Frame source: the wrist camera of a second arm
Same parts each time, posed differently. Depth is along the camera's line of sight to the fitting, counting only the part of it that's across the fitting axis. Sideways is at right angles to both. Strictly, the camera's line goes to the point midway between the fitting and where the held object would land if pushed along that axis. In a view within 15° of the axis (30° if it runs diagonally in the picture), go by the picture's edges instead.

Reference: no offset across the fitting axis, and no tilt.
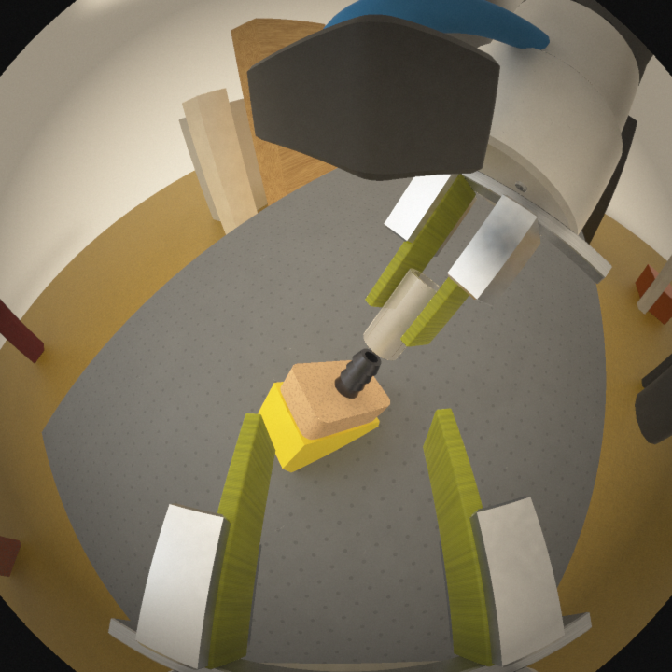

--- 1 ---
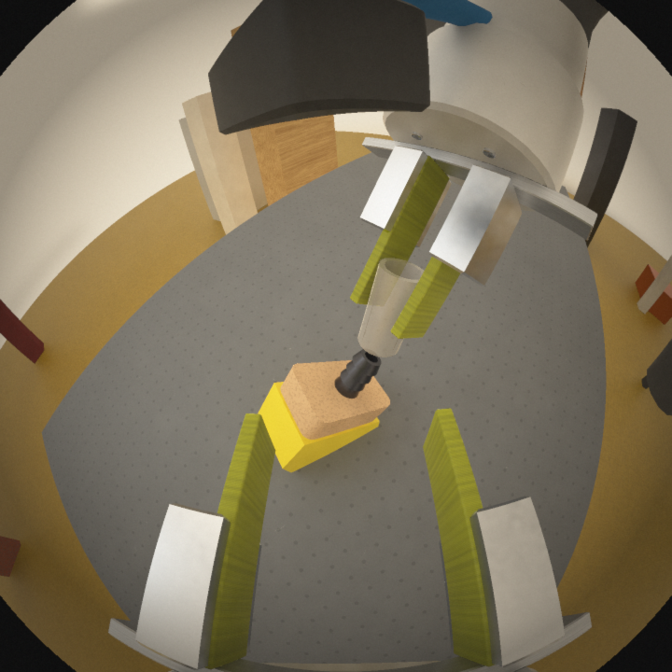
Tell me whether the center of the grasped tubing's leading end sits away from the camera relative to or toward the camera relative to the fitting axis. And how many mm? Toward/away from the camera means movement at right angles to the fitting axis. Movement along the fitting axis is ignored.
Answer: toward, 3.6 mm

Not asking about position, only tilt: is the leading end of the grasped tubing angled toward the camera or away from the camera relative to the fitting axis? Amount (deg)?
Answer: away, 14 deg
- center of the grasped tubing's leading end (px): (378, 342)
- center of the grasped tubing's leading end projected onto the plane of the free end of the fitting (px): (366, 357)

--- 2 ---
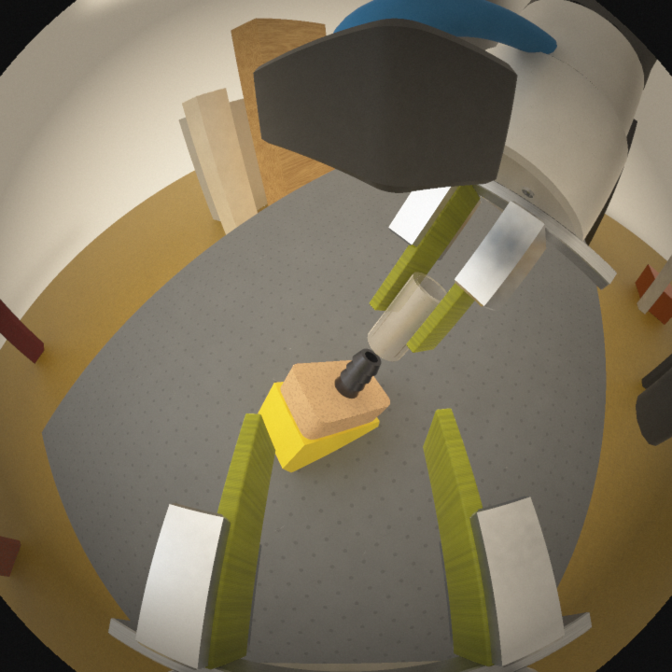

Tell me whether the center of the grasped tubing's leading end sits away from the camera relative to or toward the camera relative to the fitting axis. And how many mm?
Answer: away, 3.2 mm

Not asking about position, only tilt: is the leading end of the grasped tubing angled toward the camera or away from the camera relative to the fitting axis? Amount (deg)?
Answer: away, 11 deg
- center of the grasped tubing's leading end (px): (384, 345)
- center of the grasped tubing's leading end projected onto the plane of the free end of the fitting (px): (375, 356)

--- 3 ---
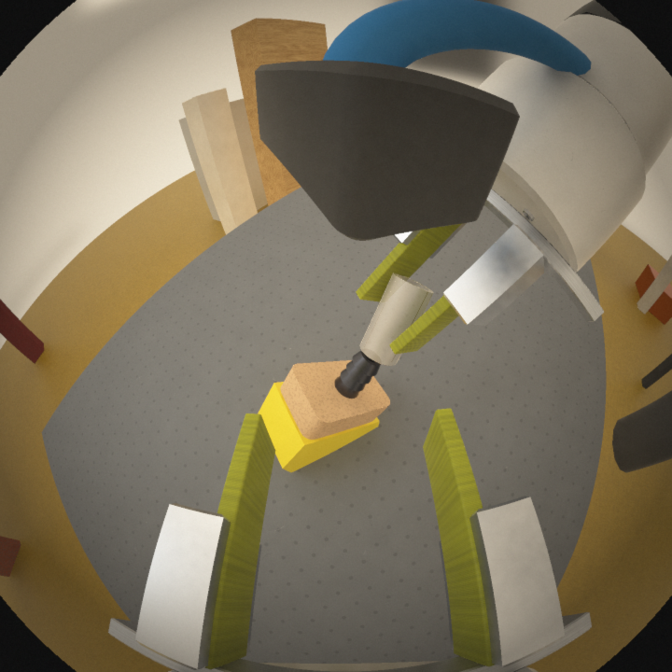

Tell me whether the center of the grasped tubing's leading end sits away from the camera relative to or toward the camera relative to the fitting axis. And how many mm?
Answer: toward, 0.3 mm

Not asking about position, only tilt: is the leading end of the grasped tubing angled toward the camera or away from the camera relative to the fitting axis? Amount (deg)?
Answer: toward, 4 deg
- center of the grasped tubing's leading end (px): (378, 353)
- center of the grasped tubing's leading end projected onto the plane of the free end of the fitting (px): (373, 359)

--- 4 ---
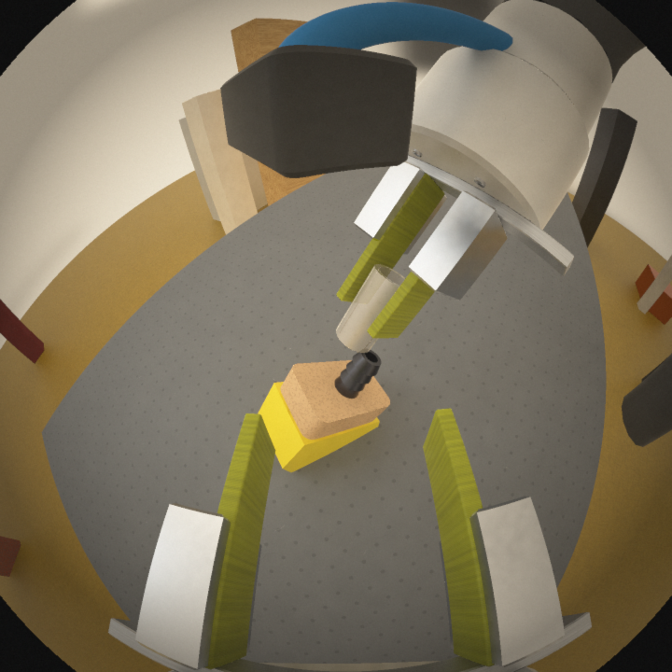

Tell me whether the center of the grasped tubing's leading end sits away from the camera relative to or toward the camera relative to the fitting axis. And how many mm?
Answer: away, 3.1 mm

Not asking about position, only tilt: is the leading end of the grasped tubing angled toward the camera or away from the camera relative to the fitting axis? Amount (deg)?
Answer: away, 3 deg
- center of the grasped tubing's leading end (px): (353, 338)
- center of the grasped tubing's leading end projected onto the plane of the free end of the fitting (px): (352, 339)

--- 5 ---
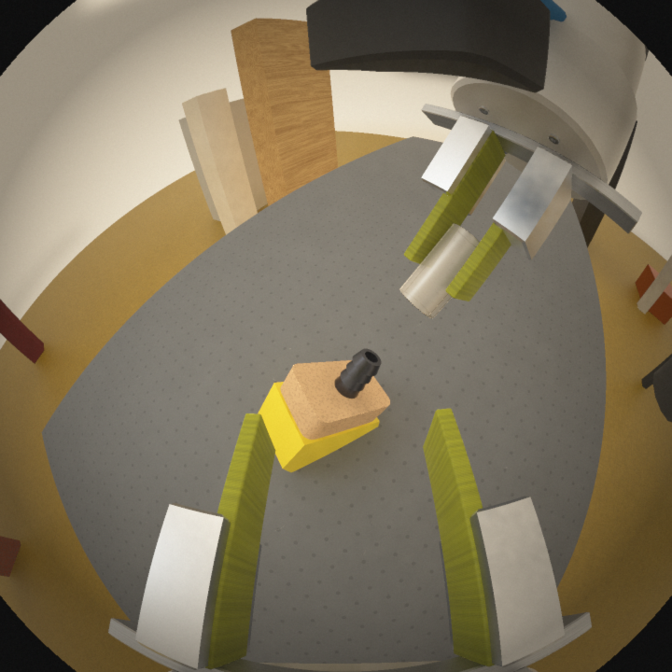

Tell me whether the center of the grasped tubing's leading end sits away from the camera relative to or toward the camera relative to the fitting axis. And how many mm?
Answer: away, 2.7 mm

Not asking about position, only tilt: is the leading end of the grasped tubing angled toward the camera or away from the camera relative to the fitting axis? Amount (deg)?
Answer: toward, 6 deg
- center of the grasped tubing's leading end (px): (416, 303)
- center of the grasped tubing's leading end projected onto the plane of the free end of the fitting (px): (374, 356)

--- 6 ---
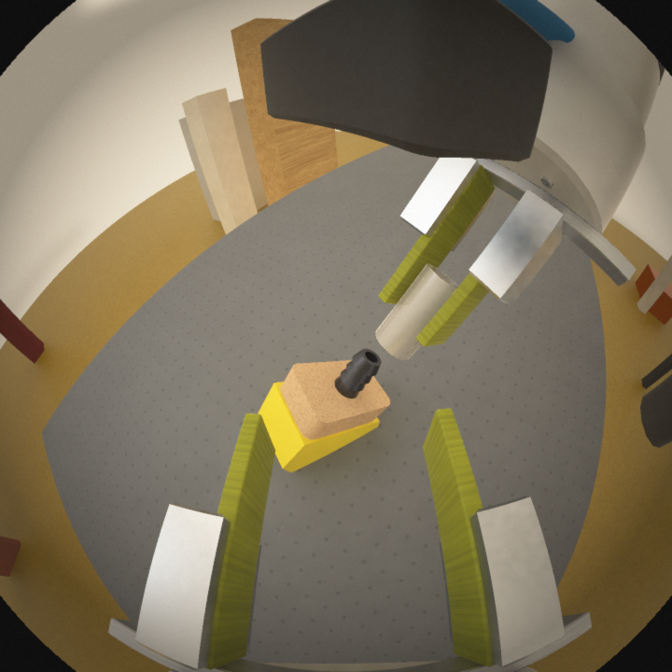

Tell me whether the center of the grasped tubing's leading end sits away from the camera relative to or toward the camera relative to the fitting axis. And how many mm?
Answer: toward, 3.6 mm

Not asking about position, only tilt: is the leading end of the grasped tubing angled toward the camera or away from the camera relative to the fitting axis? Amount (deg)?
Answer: away, 1 deg
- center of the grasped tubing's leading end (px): (393, 344)
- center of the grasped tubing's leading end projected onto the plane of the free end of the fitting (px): (375, 365)

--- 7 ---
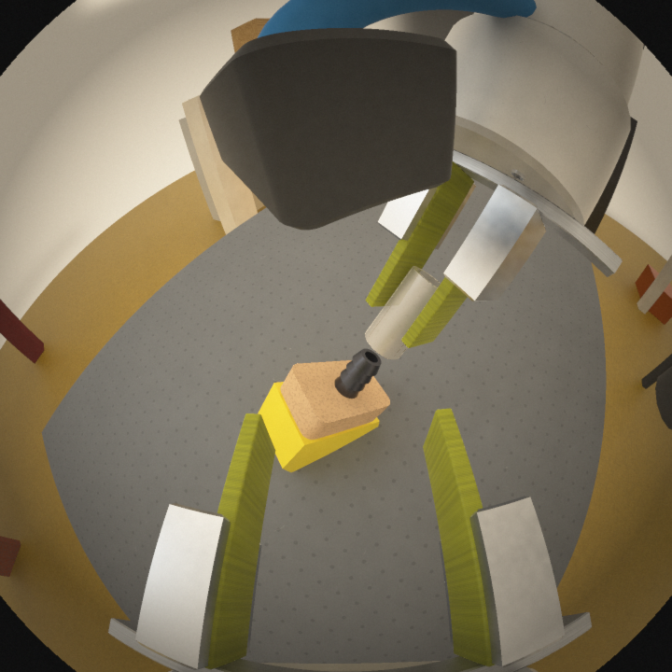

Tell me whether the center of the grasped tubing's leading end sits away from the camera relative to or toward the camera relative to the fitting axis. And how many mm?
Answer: toward, 1.7 mm

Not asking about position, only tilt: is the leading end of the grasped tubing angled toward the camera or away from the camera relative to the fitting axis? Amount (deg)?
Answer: 0 deg
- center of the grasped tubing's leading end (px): (382, 344)
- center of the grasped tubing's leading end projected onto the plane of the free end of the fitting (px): (371, 358)
